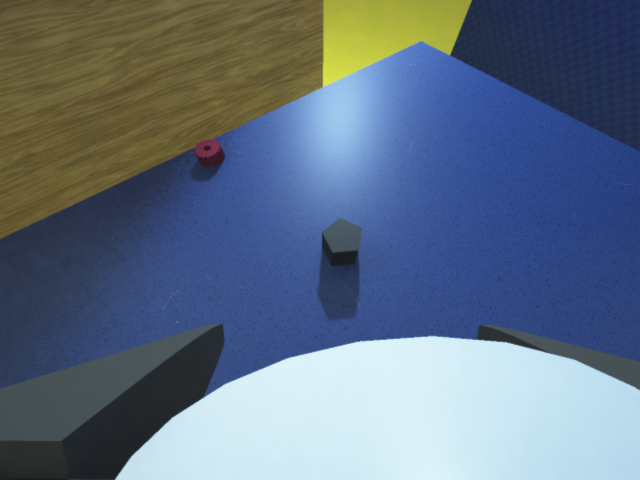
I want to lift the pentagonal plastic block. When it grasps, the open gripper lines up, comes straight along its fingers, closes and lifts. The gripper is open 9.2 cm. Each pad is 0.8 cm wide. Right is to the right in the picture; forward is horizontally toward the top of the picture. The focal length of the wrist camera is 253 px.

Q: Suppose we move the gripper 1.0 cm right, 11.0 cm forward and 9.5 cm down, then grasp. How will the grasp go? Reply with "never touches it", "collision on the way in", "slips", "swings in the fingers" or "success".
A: slips
